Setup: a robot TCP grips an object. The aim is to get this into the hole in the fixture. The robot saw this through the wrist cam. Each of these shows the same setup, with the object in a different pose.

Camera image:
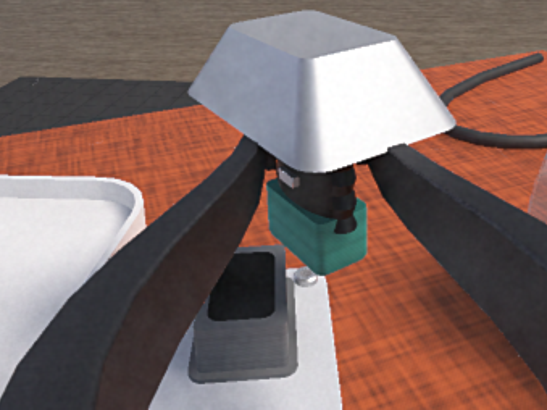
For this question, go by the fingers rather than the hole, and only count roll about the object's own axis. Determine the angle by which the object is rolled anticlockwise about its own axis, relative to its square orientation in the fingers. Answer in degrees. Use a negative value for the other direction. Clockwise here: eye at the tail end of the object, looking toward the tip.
30
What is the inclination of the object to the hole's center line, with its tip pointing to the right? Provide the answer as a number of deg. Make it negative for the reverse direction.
0

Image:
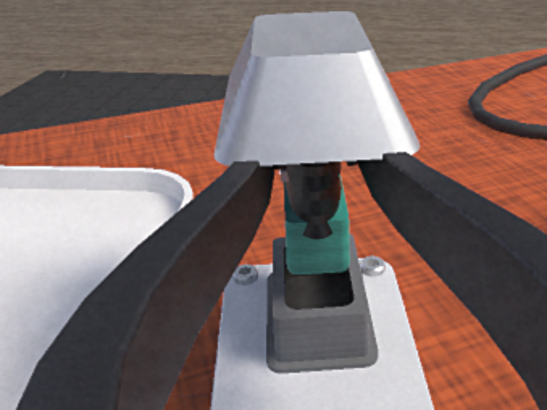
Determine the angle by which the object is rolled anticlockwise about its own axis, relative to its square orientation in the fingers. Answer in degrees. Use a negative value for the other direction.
0
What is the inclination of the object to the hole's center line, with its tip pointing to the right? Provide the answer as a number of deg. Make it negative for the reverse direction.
0

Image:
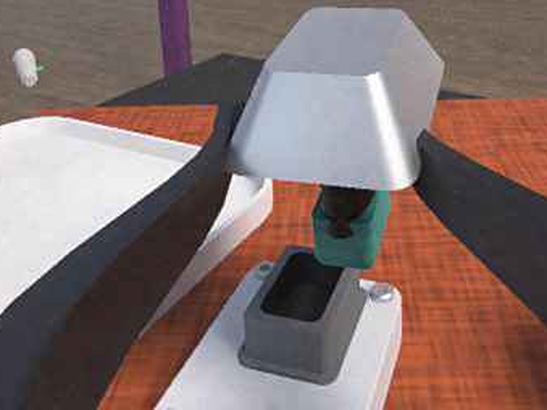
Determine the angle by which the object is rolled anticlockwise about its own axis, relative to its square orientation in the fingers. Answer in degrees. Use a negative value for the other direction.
-20
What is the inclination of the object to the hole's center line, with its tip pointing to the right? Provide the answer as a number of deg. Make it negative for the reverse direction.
3

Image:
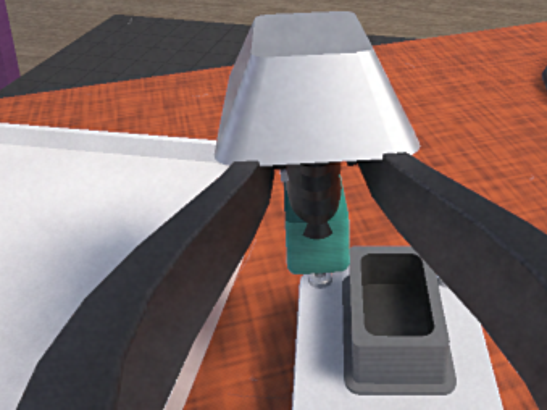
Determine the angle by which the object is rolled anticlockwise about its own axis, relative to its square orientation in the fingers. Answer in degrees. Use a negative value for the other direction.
0
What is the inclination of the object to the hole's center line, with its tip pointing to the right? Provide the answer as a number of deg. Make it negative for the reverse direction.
1

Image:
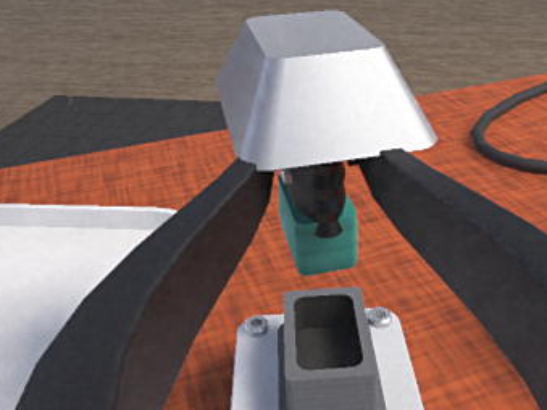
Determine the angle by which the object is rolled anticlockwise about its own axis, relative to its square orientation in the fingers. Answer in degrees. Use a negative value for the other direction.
10
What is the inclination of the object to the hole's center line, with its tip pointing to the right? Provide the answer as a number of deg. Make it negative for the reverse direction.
0

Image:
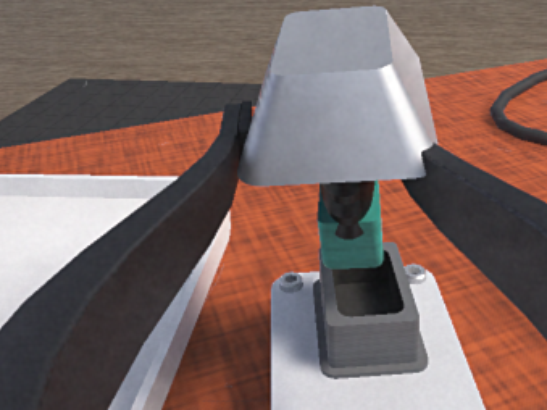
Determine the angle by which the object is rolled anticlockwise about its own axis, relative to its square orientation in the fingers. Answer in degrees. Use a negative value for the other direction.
-7
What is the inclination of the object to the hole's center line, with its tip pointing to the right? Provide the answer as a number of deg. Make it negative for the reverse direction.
4

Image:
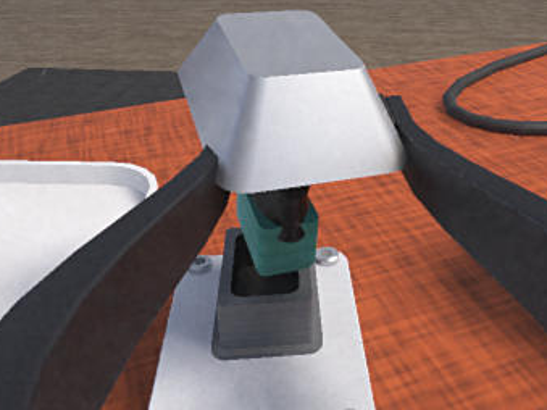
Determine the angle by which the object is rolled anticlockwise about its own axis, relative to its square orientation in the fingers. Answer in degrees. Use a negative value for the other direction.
15
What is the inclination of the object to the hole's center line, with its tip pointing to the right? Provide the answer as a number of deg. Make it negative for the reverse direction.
-5

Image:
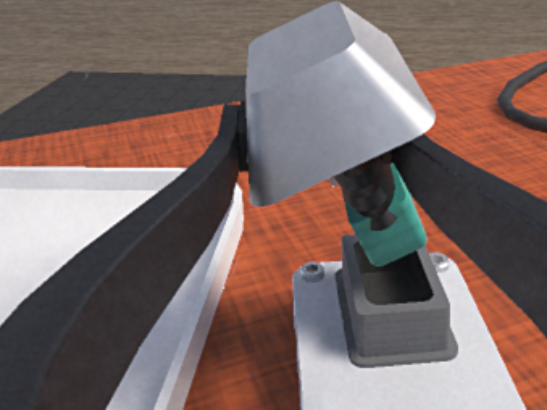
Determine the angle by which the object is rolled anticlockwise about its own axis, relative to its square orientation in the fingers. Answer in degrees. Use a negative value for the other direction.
1
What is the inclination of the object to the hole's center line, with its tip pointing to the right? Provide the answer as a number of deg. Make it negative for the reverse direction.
23
